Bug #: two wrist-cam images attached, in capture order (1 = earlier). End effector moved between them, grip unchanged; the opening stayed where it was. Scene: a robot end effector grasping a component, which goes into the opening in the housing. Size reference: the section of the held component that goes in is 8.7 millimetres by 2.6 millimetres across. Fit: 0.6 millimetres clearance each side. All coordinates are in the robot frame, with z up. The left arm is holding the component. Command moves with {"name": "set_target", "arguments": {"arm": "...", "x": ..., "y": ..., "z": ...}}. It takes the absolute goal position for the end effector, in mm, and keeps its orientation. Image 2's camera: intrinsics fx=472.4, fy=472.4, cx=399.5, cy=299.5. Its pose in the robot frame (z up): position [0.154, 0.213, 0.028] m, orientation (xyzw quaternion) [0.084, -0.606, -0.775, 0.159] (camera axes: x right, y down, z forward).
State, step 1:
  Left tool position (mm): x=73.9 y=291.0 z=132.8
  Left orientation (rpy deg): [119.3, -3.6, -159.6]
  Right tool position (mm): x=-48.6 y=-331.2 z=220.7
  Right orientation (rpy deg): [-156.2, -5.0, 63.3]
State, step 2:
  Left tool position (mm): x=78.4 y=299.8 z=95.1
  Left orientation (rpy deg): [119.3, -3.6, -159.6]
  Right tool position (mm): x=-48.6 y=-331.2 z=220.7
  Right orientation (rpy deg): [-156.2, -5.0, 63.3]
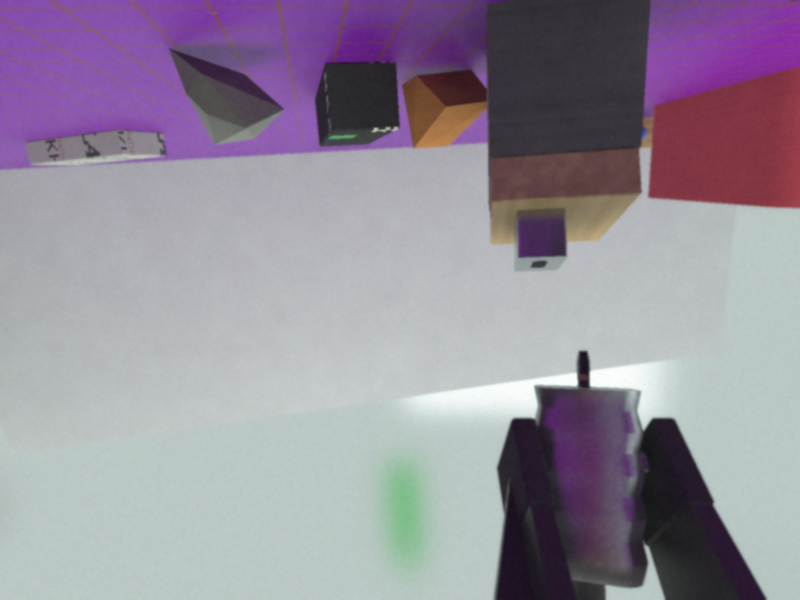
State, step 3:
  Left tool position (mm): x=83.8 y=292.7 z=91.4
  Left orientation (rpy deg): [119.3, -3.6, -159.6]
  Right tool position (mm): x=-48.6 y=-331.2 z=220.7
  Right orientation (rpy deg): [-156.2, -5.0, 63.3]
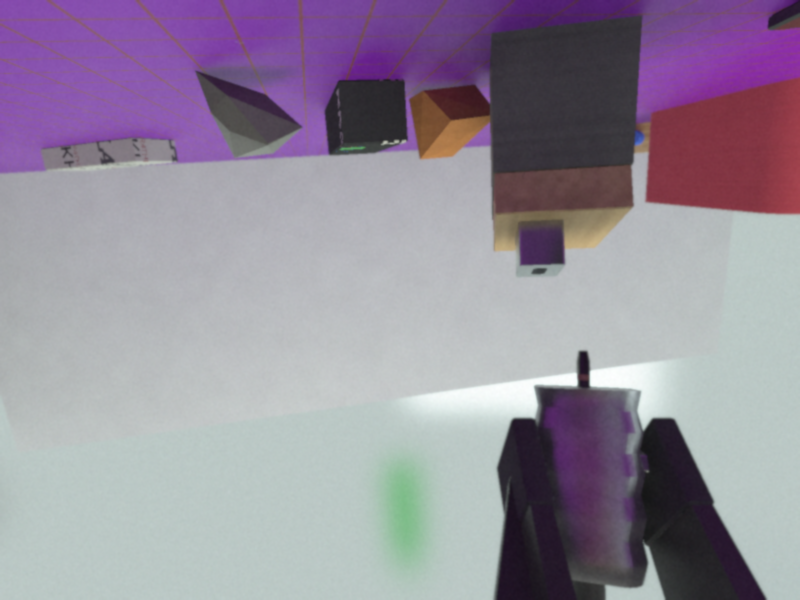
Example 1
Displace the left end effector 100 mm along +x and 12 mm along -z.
{"name": "set_target", "arguments": {"arm": "left", "x": 183.8, "y": 292.7, "z": 79.4}}
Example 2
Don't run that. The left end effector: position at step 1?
x=73.9 y=291.0 z=132.8
